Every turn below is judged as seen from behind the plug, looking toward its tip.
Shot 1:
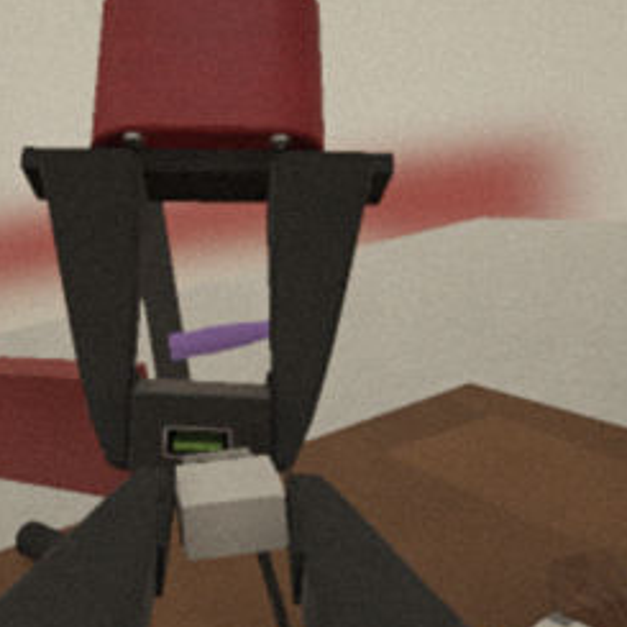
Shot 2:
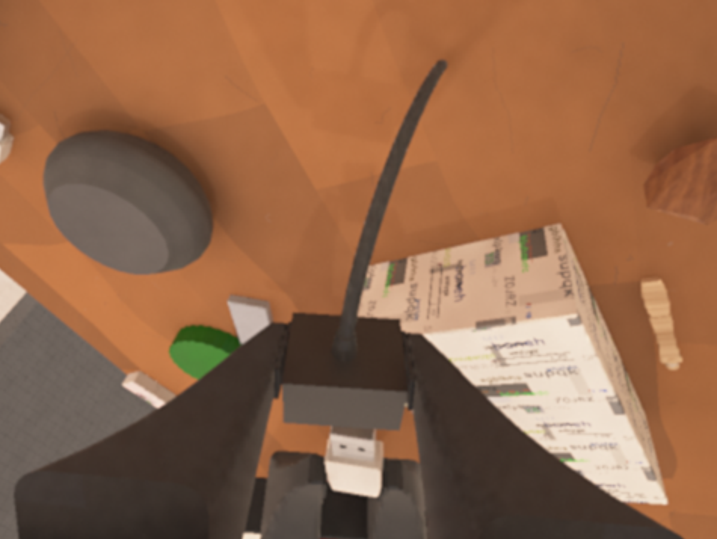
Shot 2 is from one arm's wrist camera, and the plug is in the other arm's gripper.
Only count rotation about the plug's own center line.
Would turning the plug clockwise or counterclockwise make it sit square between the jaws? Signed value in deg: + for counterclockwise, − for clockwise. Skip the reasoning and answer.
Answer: -7.7
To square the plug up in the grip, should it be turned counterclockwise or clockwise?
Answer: Clockwise
